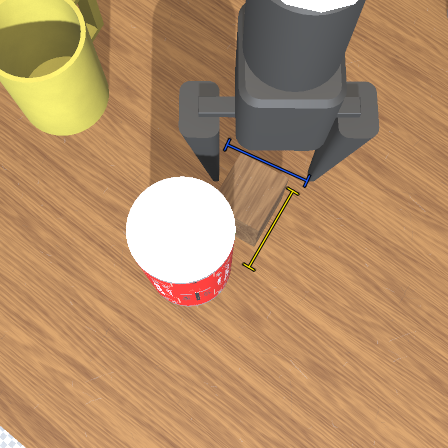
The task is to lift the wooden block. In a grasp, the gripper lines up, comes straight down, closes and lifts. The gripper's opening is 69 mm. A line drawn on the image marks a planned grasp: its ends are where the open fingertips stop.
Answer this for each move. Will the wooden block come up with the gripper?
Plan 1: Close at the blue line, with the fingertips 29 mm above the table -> No.
